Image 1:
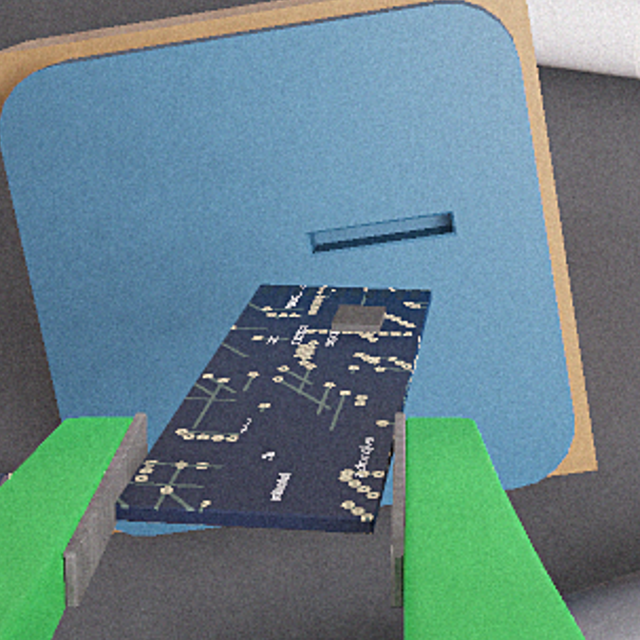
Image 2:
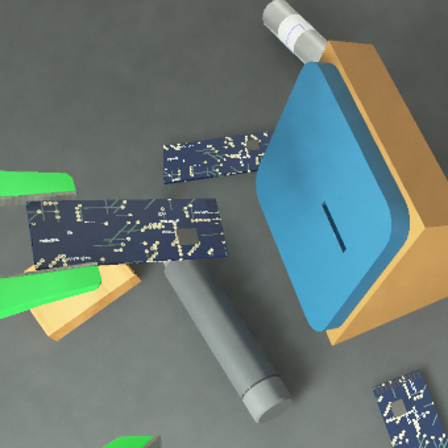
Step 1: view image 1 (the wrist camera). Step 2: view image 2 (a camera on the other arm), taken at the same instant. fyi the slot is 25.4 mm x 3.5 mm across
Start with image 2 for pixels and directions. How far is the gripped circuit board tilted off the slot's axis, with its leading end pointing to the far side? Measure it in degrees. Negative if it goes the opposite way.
-2

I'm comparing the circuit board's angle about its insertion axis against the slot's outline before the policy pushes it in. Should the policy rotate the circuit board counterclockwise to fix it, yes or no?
Yes.

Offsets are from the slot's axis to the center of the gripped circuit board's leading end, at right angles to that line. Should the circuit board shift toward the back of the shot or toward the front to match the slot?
Toward the back

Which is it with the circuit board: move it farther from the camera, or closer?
Move it farther from the camera, 5.1 mm.
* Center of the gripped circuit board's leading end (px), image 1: (345, 292)
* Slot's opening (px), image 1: (380, 234)
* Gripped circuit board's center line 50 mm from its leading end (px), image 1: (268, 462)
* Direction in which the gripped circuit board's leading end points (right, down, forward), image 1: [0.10, -0.18, 0.98]
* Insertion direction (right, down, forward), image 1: [0.05, -0.17, 0.98]
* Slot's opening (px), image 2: (332, 226)
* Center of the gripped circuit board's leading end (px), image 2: (221, 227)
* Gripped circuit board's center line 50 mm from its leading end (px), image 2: (69, 233)
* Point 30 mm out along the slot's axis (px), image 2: (266, 232)
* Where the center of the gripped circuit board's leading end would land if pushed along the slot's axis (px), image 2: (338, 217)
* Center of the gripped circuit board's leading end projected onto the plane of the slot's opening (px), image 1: (374, 200)

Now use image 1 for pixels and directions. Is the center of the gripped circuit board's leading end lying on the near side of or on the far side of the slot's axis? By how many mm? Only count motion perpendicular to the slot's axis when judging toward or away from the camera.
Near side, 5.6 mm

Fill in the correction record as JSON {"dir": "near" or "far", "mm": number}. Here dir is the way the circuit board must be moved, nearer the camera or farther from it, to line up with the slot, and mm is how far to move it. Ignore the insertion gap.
{"dir": "far", "mm": 5.6}
